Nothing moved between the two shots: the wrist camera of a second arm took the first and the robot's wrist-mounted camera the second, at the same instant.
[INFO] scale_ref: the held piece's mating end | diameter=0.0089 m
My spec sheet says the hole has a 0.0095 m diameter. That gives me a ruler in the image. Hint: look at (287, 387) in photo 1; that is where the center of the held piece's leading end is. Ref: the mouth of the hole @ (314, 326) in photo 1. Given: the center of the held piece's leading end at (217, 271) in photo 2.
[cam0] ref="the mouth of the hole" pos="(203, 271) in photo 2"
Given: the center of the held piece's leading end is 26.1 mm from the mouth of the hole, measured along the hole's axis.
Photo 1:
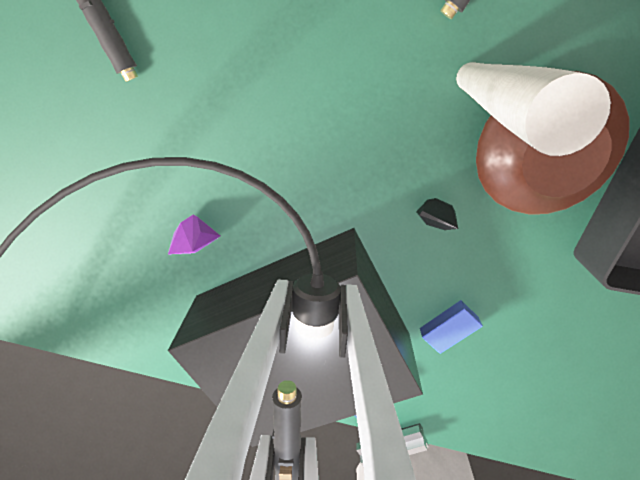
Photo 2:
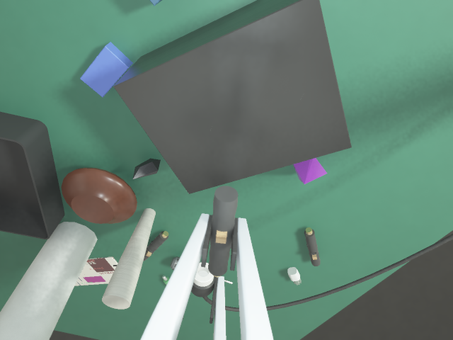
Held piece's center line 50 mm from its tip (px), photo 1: (287, 454)
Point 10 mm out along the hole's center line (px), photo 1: (313, 342)
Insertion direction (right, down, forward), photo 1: [0.06, -0.88, -0.47]
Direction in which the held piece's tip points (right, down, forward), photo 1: [0.03, -0.88, -0.47]
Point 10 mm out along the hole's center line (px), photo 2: (204, 265)
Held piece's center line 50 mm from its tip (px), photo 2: (222, 228)
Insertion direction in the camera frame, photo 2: [-0.11, 0.76, 0.64]
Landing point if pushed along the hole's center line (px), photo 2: (214, 289)
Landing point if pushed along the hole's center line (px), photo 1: (288, 345)
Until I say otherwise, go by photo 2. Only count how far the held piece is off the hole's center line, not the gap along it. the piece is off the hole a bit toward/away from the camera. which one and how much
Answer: toward, 14.2 mm
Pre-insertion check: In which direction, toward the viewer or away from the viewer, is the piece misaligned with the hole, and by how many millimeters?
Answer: Toward the viewer, 14.2 mm
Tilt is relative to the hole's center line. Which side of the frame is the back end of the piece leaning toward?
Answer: Left
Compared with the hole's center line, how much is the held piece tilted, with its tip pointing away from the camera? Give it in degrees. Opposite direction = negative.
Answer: 0
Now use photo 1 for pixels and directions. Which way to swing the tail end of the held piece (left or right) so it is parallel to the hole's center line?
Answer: Left
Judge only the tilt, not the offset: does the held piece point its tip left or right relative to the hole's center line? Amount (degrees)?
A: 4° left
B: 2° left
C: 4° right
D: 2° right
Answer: B
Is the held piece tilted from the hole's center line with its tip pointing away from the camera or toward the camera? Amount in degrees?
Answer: 0°
